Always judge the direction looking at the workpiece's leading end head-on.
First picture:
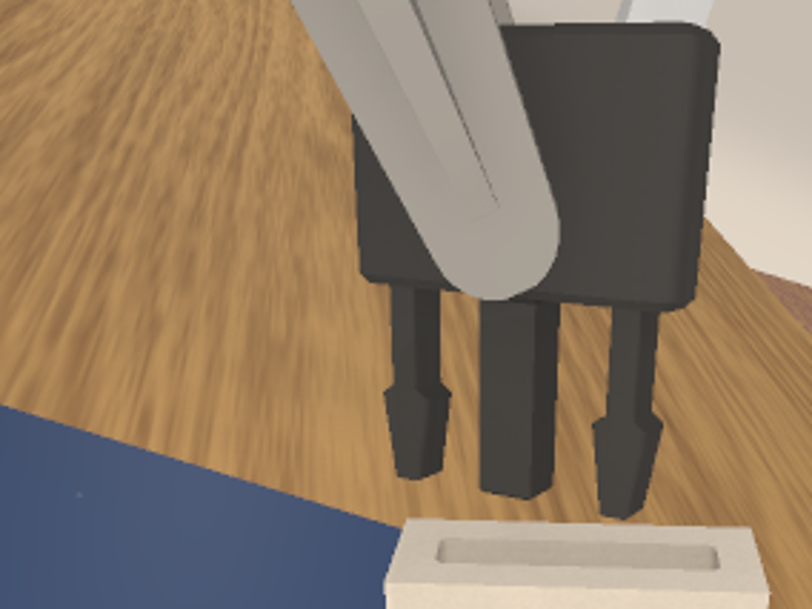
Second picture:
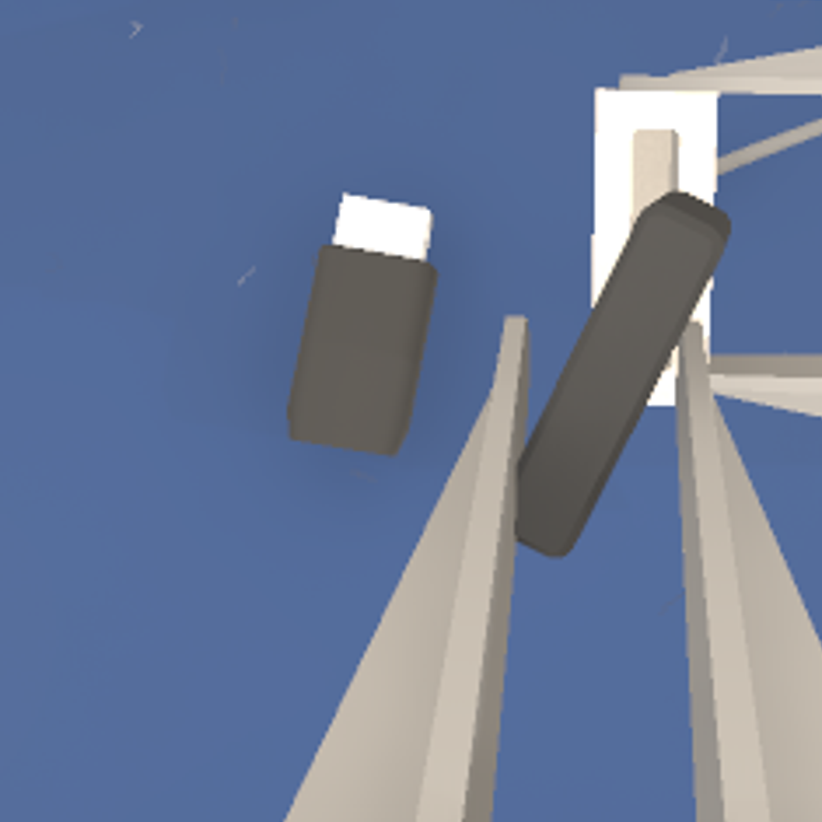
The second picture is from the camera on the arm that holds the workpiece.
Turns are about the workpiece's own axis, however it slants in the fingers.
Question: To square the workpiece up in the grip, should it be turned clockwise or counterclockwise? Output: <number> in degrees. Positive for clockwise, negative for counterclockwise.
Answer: 25
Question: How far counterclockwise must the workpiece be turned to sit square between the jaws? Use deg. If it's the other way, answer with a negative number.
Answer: -25
